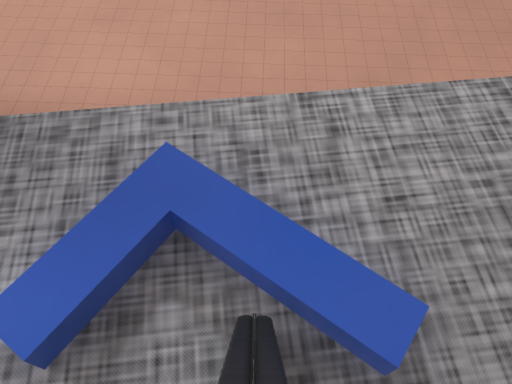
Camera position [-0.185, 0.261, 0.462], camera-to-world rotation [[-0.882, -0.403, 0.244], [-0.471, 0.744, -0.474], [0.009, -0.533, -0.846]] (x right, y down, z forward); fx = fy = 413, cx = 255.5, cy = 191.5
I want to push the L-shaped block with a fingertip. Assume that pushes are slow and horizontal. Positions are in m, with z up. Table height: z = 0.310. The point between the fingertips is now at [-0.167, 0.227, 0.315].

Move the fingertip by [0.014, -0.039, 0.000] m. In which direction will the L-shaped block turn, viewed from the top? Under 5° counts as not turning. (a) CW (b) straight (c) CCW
c

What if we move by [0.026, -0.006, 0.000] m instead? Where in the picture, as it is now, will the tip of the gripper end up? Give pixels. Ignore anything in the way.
[200, 277]

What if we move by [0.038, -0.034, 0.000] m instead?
[211, 205]
